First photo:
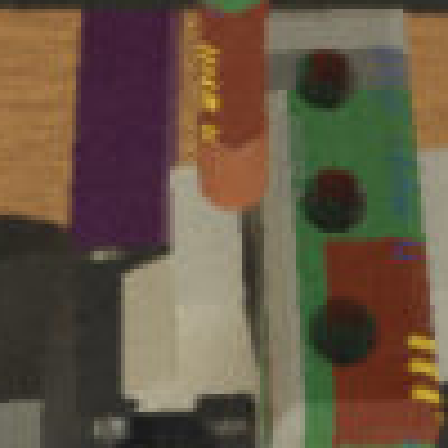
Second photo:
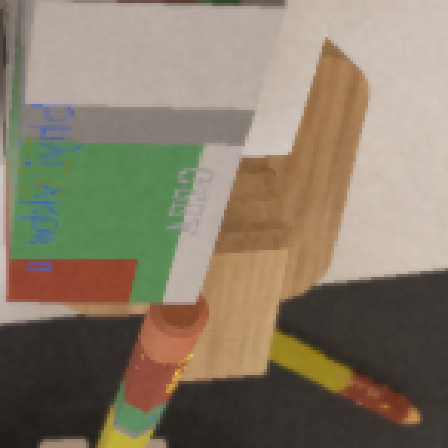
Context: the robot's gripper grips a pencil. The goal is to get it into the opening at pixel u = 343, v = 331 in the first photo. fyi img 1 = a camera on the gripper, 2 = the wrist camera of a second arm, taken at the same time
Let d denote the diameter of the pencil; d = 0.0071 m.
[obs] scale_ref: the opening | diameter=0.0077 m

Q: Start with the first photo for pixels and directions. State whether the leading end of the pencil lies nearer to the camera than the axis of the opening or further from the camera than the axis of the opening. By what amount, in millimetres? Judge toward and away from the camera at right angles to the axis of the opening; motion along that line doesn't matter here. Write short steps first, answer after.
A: The first photo: leading end at (233, 184), opening at (343, 331)
The second photo: leading end at (180, 308), opening at (105, 230)
Let g be the gap along the axis, d the offset away from the first photo's camera, and s the offset to the right in the first photo
s ≈ -13.2 mm
In the first photo it looks 11.4 mm out along the axis: 0.29 g + 0.95 d + 0.09 s = 11.4
In the second photo it looks 7.6 mm out along the axis: 0.55 g - 0.77 d + 0.31 s = 7.6
Solving: g = 27.9 mm, d = 4.7 mm
Final answer: further, 4.7 mm
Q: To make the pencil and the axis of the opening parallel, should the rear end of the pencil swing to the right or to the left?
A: right
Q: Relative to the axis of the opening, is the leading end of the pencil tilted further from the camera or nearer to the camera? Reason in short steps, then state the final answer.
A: If it were straight, the pencil would be seen about 20° from end-on
It's seen about 31° from end-on
Its rear end leans 31 - 20 = 11° further from the camera, so its leading end points nearer to the camera
Final answer: nearer
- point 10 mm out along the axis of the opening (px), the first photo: (348, 302)
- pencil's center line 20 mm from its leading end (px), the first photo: (233, 72)
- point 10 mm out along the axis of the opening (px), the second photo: (96, 281)
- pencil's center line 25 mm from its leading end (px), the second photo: (154, 369)
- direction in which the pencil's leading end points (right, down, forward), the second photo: [0.10, -0.40, -0.91]
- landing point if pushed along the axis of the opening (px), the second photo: (219, 176)
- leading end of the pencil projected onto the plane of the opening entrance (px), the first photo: (229, 273)
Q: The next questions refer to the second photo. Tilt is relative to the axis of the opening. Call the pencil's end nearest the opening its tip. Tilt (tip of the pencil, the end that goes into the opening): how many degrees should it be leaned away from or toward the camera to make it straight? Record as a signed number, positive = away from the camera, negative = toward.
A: 10°
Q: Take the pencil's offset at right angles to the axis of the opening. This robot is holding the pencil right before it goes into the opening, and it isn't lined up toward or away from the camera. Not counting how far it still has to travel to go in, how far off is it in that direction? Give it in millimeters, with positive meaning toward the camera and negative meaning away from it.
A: -9.9 mm
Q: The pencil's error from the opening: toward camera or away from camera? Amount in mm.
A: Away from camera, 9.9 mm.
